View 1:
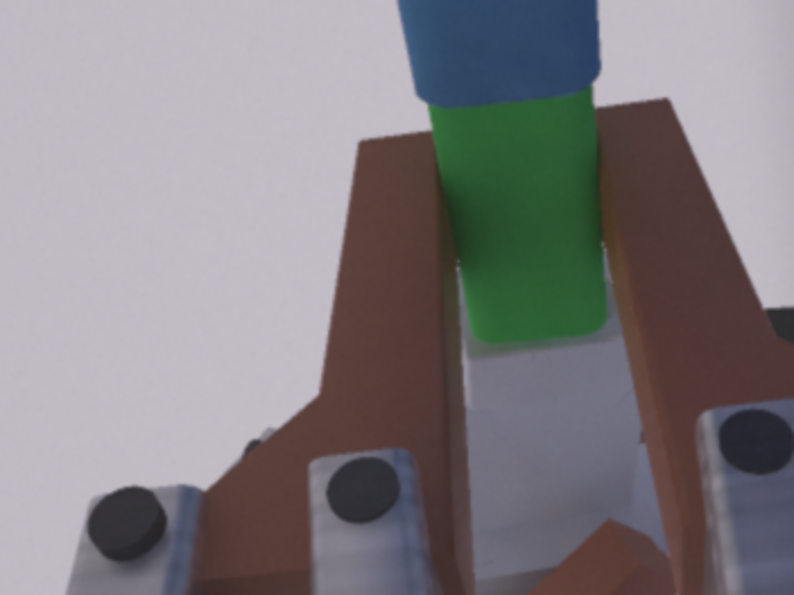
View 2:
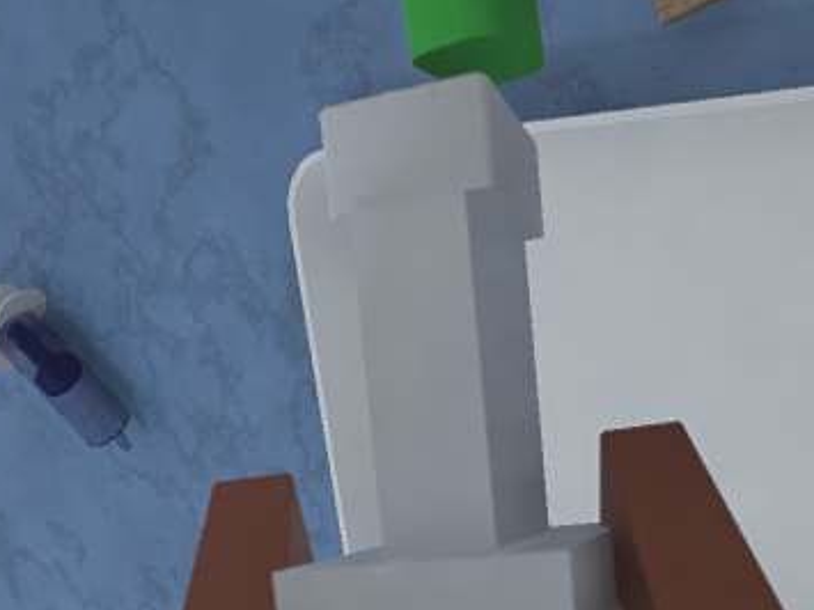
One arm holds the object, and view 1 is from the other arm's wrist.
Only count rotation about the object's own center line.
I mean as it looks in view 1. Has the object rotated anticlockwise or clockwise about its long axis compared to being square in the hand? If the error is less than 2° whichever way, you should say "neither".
Clockwise

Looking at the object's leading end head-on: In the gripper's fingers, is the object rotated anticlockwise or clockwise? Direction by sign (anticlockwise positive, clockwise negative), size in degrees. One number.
-16
